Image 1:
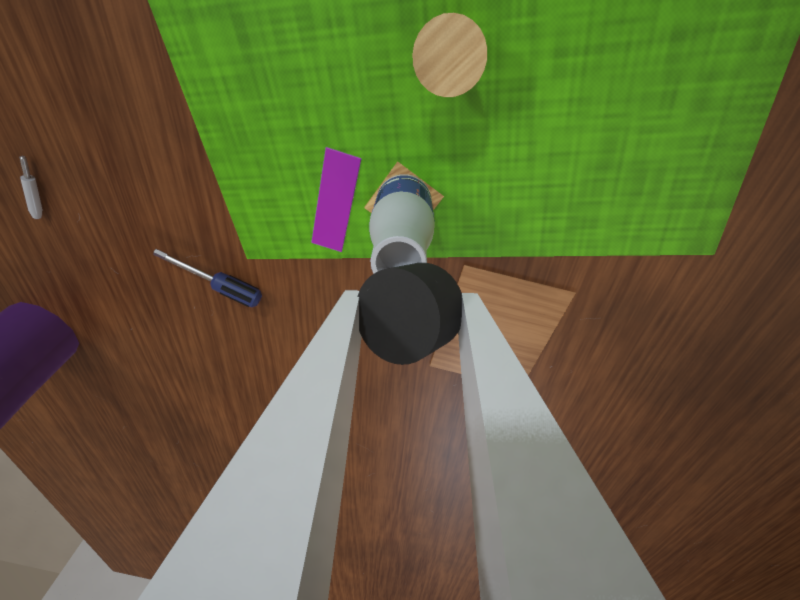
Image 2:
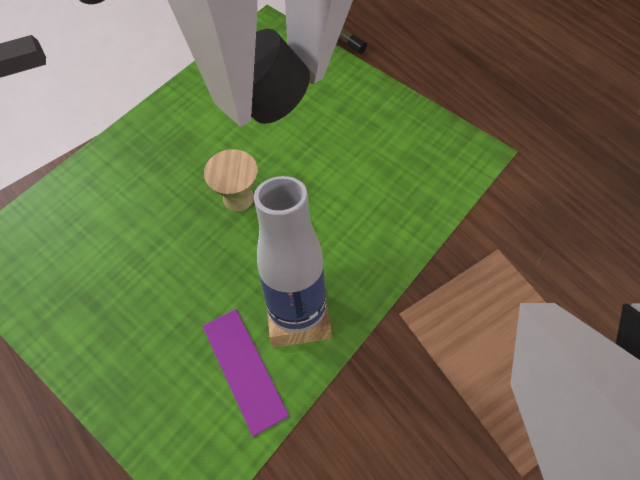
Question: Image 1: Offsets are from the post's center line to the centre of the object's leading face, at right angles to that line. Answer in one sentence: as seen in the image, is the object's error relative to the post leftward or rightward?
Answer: Its error is rightward.

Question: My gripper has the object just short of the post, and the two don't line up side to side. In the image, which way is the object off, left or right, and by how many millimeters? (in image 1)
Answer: Right, 10.9 mm

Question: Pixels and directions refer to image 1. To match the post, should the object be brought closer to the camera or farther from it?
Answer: Farther

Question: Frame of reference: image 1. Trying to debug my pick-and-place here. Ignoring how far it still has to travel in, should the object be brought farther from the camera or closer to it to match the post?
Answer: Farther

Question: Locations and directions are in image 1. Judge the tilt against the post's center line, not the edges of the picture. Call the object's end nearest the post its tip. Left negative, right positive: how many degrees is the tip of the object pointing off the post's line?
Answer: 28°

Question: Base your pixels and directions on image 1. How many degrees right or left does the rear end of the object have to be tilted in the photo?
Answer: 28° right.

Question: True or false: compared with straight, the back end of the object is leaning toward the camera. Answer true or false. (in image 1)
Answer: true

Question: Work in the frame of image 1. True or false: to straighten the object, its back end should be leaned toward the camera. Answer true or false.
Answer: false
